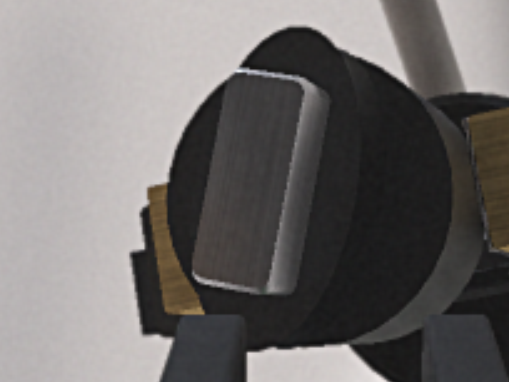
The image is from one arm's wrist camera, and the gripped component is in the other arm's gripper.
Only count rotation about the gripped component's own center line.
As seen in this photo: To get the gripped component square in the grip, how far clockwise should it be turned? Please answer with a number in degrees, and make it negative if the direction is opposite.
-21
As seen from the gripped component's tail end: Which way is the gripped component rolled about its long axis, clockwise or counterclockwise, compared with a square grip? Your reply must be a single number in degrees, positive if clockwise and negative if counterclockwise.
-21
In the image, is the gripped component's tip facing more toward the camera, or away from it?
toward
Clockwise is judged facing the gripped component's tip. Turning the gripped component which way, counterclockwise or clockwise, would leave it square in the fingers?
counterclockwise
